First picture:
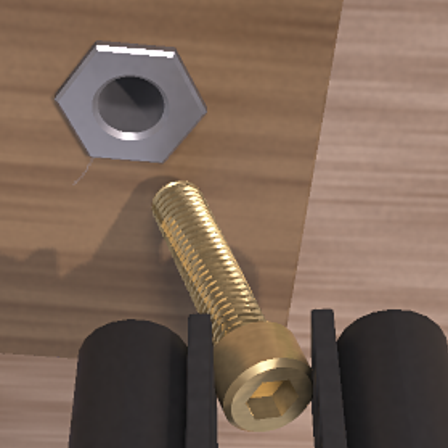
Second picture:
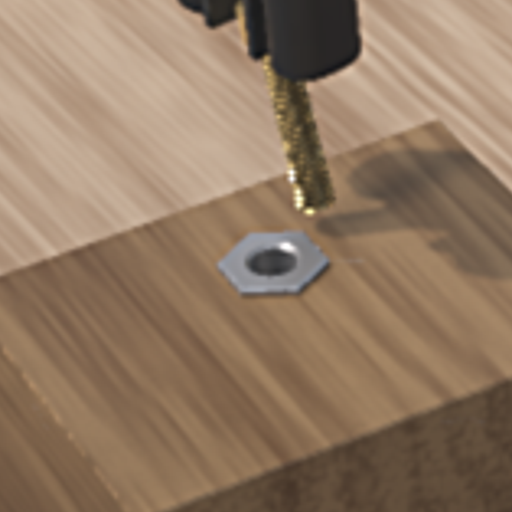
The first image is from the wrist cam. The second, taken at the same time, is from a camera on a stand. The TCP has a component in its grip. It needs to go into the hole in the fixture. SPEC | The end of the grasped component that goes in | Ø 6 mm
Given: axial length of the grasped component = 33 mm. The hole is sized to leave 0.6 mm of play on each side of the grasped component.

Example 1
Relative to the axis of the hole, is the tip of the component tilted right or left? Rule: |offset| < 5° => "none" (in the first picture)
left

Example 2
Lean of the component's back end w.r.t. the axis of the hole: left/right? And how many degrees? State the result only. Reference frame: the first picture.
right, 17°

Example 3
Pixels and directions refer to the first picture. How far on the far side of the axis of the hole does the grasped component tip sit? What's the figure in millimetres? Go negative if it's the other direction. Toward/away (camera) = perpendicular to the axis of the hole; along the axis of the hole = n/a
10.6

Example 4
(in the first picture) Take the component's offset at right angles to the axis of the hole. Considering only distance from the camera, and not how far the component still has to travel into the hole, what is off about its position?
It is too far from the camera
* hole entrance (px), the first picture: [130, 108]
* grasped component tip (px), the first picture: [176, 201]
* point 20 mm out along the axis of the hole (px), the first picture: [121, 220]
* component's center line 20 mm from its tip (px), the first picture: [231, 315]
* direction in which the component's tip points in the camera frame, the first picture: [-0.30, -0.57, 0.76]
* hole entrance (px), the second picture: [272, 259]
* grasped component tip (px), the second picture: [317, 205]
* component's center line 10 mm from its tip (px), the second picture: [301, 142]
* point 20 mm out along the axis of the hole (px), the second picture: [260, 143]
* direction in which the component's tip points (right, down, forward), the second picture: [0.24, 0.96, 0.18]
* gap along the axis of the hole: 2.0 mm
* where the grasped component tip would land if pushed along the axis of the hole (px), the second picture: [318, 217]
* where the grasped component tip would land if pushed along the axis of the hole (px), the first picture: [176, 190]
